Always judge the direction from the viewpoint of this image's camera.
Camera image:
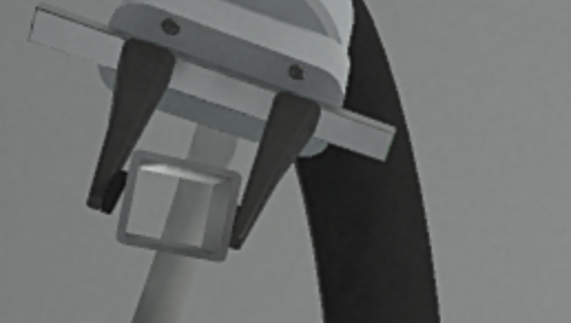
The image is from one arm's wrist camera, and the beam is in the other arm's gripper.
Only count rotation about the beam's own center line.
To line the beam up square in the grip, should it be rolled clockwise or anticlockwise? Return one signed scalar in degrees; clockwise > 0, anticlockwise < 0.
+6
